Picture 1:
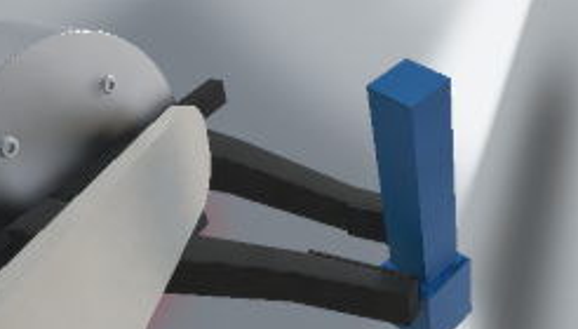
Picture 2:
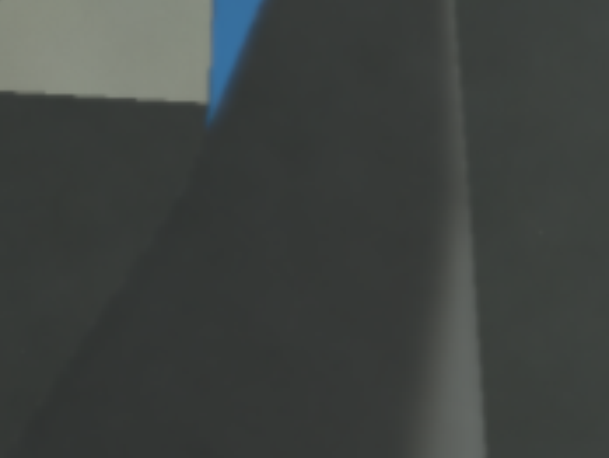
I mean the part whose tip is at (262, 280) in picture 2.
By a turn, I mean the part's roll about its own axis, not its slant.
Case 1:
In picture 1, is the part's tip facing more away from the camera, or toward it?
toward

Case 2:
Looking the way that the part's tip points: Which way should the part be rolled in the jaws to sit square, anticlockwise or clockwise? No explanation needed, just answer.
clockwise

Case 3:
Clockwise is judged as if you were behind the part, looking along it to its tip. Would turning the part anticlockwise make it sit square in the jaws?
no

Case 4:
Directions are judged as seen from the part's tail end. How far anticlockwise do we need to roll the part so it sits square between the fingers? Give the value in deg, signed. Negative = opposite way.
-20
